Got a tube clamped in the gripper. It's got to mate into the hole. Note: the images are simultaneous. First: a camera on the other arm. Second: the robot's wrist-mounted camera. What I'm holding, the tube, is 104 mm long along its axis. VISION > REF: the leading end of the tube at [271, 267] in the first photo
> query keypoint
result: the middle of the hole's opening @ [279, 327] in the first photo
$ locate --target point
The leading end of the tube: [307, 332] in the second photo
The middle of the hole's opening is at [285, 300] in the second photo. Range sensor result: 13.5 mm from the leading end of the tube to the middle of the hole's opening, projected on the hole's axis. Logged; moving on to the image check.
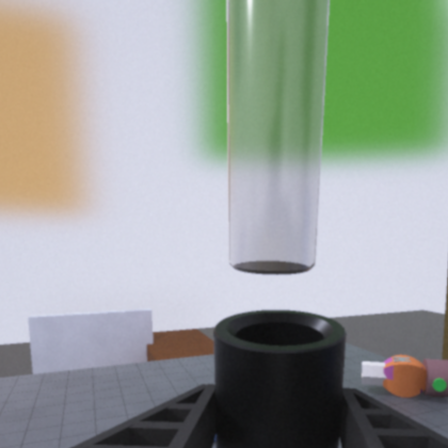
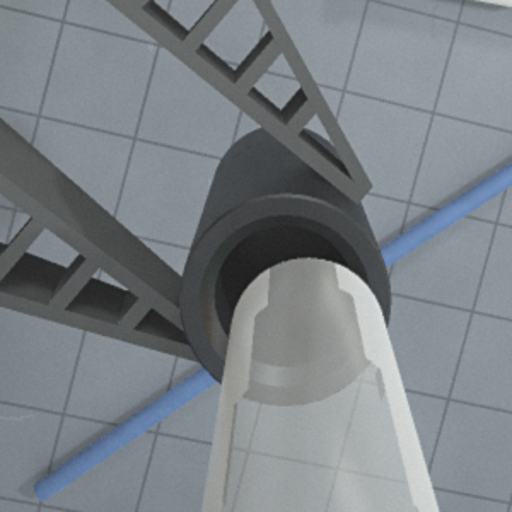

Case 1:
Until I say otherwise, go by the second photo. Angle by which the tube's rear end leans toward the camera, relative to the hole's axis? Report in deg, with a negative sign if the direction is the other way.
0
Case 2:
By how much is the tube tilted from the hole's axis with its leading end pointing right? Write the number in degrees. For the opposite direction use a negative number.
1
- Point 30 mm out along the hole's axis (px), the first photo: [282, 190]
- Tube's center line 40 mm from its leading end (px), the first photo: [276, 67]
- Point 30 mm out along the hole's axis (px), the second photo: [287, 390]
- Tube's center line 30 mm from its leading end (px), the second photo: [314, 445]
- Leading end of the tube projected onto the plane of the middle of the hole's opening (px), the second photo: [304, 298]
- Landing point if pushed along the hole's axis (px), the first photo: [270, 324]
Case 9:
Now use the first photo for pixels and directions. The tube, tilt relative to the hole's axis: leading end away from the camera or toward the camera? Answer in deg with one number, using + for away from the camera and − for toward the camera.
0
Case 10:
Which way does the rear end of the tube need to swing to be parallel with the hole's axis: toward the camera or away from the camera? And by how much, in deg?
0°
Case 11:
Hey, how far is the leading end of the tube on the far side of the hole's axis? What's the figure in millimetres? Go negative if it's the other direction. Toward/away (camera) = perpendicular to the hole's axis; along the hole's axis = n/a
1.9
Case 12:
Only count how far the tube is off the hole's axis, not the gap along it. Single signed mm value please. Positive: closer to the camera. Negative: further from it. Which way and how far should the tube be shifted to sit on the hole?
1.9
